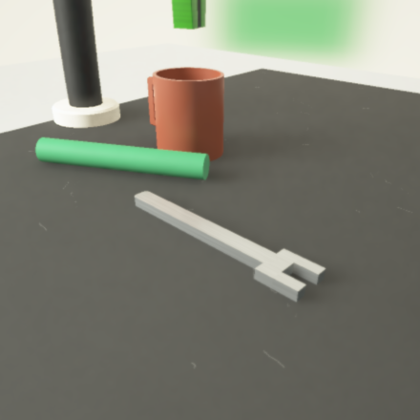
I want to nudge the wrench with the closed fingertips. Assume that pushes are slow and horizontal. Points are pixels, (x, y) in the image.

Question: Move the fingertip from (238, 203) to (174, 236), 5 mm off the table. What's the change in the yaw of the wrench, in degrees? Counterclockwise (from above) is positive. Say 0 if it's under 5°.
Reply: 26

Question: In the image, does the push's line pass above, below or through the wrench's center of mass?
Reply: Above it

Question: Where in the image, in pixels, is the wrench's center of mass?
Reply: (220, 238)

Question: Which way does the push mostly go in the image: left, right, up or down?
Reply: left
